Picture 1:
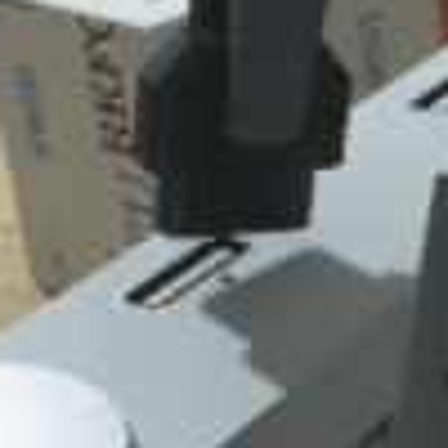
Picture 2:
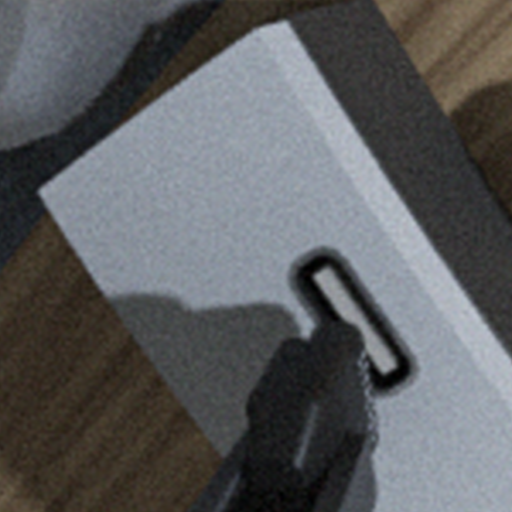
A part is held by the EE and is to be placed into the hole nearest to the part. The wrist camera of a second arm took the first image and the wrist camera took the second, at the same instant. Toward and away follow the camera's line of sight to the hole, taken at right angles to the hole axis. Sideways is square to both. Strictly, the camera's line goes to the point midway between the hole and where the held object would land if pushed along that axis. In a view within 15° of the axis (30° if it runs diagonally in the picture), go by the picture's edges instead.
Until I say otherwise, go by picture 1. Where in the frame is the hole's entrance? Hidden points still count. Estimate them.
(187,271)

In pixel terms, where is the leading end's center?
(233,225)

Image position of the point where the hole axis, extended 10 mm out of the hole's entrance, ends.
(177,207)

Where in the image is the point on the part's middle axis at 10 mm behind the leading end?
(239,159)

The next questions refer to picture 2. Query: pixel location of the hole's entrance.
(353,324)

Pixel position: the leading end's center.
(347,384)

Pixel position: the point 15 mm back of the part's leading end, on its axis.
(317,449)

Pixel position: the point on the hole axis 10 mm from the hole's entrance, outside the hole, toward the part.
(338,350)

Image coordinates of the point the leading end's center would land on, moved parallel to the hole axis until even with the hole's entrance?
(354,370)

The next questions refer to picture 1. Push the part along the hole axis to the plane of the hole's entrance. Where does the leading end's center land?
(237,259)

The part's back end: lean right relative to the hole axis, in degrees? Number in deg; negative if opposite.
12.4

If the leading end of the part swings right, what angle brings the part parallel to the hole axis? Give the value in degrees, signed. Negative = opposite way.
12.4

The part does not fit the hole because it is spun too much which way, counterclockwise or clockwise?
clockwise

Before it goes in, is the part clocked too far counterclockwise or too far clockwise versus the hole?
clockwise

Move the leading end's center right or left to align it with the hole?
left

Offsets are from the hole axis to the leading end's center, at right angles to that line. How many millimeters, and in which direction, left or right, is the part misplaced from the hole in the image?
7.2 mm, right

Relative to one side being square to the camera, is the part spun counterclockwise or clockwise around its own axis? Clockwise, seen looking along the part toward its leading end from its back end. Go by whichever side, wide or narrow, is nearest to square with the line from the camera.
counterclockwise

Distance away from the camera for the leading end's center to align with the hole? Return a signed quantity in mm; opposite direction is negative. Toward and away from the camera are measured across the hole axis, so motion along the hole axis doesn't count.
-1.9
